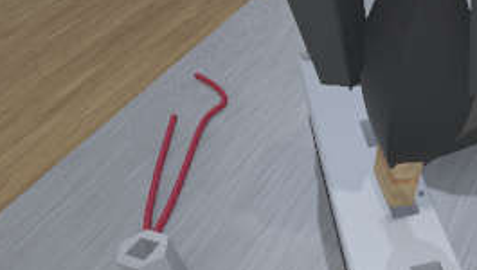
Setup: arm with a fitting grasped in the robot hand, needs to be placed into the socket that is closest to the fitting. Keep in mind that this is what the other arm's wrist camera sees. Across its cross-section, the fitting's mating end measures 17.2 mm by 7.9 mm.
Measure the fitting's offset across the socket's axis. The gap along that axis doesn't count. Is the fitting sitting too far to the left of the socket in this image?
Yes
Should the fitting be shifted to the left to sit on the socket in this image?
No
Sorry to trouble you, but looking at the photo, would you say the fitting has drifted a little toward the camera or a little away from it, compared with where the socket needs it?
toward
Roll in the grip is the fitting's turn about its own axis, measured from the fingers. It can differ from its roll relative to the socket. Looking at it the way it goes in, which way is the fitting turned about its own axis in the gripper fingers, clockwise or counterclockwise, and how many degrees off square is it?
32° counterclockwise
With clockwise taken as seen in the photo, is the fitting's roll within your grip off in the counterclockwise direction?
Yes
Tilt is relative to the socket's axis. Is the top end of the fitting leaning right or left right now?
Right
